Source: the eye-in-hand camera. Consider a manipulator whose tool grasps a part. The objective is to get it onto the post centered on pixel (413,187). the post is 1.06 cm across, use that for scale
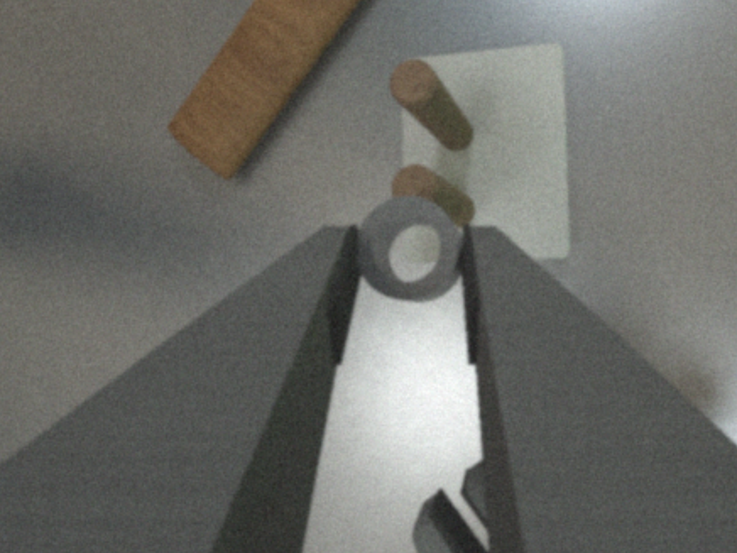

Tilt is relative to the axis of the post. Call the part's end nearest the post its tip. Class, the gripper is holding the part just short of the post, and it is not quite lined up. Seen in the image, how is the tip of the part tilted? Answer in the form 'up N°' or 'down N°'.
down 6°
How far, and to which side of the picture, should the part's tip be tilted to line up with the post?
4° to the right
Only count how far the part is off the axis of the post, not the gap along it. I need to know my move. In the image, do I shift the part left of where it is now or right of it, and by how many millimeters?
Left of it, 6 mm
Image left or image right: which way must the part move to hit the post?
Image left
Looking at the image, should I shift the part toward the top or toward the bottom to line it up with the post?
Shift it toward the top of the image.
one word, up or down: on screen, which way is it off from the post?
down
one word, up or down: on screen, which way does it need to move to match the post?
up
